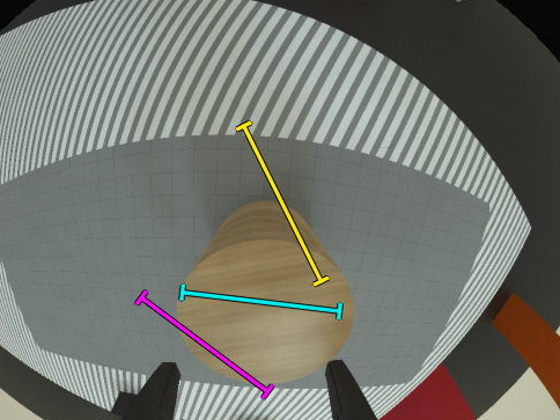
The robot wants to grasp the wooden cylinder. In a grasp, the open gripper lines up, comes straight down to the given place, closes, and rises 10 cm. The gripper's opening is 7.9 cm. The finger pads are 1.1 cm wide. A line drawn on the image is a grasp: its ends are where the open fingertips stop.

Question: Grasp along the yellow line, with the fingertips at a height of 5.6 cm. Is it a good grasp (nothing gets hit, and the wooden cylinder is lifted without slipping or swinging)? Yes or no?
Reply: No
